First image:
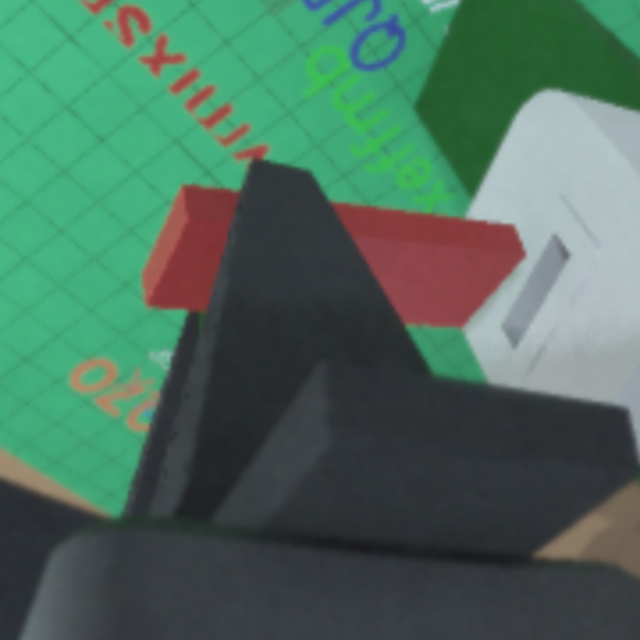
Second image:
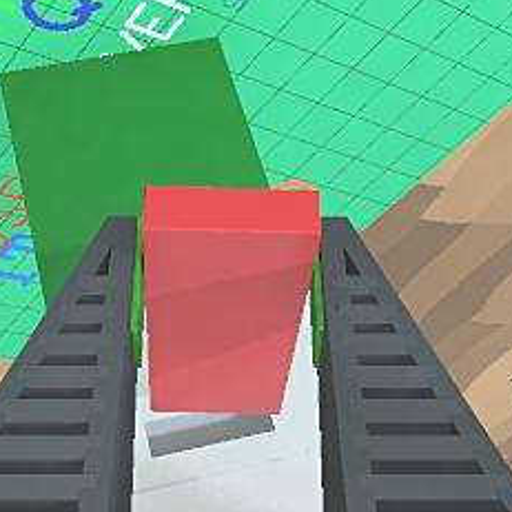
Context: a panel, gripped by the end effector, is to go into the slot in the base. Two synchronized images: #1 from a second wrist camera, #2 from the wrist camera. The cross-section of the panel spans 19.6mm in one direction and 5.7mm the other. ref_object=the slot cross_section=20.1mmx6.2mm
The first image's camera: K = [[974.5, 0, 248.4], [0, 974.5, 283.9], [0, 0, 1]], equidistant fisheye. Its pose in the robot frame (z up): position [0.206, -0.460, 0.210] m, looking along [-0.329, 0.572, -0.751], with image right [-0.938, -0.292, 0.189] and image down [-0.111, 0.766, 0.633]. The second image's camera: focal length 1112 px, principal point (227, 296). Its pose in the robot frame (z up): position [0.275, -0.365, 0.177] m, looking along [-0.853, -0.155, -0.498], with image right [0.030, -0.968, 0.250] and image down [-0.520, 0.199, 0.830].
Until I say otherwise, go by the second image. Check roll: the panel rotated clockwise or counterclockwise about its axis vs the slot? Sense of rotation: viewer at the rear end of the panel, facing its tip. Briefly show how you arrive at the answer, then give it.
Across its tip, its midline runs from (150, 394) to (279, 397)
Matched to the slot, that would run from (152, 409) to (277, 382)
So it's rolled about 15° clockwise
So: clockwise

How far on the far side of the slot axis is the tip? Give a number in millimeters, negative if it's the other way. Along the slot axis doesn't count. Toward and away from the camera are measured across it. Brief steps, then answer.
The second image: tip at (215, 396), slot at (209, 426)
The first image: tip at (488, 278), slot at (534, 292)
Let g be the gap along the axis, d the offset away from the second image's camera, and s the offset to the right in the second image
s ≈ 0.7 mm
In the second image it looks 4.7 mm out along the axis: 0.42 g + 0.91 d = 4.7
In the first image it looks 7.4 mm out along the axis: 0.81 g + 0.36 d - 0.46 s = 7.4
Solving: g = 9.1 mm, d = 1.0 mm
So: 1.0

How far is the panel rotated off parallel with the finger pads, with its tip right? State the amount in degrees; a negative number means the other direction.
-3

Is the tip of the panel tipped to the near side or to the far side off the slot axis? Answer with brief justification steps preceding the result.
If it were straight, the panel would be seen about 26° from end-on
It's seen about 23° from end-on
Its rear end leans 26 - 23 = 3° to the near side, so its tip points to the far side
So: far side

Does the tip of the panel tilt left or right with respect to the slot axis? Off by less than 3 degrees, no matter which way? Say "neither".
neither

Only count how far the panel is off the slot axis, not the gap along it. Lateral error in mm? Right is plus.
0.7 mm

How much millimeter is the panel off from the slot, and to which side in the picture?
0.7 mm to the right

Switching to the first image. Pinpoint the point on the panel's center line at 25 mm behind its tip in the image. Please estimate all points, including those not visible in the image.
(348, 265)

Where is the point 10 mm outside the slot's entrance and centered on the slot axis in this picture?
(483, 285)

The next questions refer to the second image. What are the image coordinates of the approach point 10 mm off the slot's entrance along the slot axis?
(210, 398)

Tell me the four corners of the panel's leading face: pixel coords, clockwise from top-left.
(151, 377), (279, 380), (279, 414), (150, 412)

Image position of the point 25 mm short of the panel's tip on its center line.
(222, 322)

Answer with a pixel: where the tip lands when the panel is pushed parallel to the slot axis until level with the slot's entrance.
(214, 421)

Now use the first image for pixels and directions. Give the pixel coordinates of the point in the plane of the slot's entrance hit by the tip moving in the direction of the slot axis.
(535, 284)

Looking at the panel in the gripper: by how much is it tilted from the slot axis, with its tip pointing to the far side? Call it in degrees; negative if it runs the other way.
3

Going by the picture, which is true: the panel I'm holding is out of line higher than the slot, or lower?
higher

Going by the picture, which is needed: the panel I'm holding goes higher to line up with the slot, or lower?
lower

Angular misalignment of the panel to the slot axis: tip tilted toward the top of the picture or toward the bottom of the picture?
up
